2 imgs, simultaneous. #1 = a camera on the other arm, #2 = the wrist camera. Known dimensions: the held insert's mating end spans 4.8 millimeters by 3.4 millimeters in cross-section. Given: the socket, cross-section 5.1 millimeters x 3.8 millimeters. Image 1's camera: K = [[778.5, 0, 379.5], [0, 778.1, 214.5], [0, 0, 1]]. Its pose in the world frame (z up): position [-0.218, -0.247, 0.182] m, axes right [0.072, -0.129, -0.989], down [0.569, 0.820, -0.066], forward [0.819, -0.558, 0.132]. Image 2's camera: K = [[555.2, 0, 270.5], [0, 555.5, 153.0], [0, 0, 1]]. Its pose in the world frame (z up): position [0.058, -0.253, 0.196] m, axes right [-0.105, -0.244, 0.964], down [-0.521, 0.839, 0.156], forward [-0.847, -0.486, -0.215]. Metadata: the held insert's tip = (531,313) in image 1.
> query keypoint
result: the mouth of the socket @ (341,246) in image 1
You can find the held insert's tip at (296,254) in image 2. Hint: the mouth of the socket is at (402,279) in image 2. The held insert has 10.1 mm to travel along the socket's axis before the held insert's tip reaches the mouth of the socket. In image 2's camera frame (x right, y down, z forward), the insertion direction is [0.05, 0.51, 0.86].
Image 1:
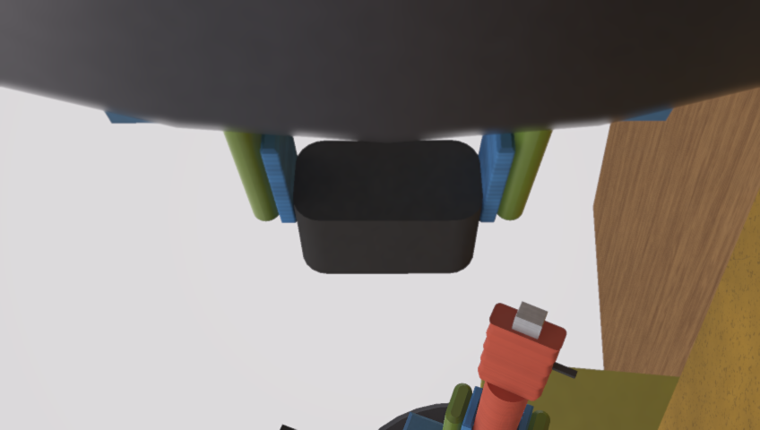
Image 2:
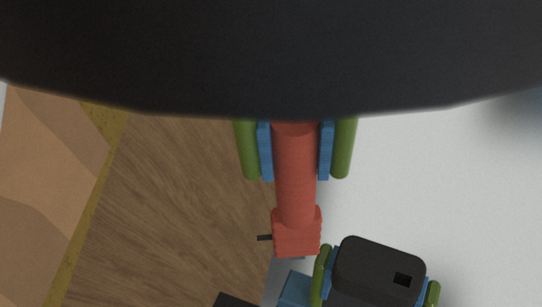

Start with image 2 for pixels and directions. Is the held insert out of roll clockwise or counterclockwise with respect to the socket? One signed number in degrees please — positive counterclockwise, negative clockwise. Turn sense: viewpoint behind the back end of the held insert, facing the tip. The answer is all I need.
25.2

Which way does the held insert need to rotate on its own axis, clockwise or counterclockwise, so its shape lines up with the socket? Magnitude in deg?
Clockwise, 25.2 deg

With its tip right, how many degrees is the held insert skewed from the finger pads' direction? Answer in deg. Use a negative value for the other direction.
0.0

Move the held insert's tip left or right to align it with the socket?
Right

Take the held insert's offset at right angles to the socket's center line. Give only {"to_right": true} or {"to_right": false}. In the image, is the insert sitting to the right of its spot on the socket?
{"to_right": false}

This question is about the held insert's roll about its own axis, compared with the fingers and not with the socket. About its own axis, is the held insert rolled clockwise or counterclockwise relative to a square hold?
Counterclockwise

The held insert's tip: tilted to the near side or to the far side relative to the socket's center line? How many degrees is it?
0.0 deg

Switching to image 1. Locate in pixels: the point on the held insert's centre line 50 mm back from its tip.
(498,416)

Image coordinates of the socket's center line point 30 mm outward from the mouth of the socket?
(349,327)

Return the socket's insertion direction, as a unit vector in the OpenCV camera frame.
[-0.01, -0.56, -0.83]

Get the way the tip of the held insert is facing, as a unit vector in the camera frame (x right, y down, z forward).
[-0.01, -0.56, -0.83]

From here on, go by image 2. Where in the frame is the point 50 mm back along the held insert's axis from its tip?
(295,174)

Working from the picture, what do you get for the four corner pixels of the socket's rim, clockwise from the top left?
(396,271), (412,276), (409,288), (392,282)

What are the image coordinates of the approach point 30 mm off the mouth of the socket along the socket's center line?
(420,243)

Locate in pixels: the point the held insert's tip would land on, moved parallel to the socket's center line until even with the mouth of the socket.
(296,266)

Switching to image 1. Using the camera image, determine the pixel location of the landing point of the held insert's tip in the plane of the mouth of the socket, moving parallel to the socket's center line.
(541,284)
